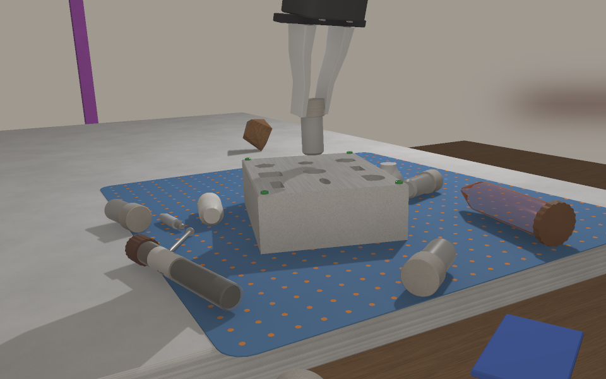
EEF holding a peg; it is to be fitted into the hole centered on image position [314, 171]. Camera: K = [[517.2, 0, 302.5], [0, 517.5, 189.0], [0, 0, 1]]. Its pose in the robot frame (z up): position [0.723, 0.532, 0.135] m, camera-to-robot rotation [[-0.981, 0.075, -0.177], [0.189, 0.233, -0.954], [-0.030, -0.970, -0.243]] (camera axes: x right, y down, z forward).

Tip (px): (313, 153)
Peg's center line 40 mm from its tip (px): (311, 107)
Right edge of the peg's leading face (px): (321, 153)
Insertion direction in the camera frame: [0.03, 0.97, 0.24]
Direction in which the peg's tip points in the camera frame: [0.05, 0.97, 0.25]
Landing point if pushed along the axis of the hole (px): (313, 166)
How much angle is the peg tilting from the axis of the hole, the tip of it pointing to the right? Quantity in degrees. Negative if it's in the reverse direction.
1
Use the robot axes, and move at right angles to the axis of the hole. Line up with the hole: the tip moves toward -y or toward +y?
+y
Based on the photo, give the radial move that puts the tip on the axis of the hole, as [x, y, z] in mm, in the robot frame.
[3.3, 19.8, 0.0]
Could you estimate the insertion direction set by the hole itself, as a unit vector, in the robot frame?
[0.00, 0.00, -1.00]
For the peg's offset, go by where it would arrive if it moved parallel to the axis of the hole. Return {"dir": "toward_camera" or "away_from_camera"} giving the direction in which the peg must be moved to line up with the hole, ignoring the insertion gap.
{"dir": "toward_camera"}
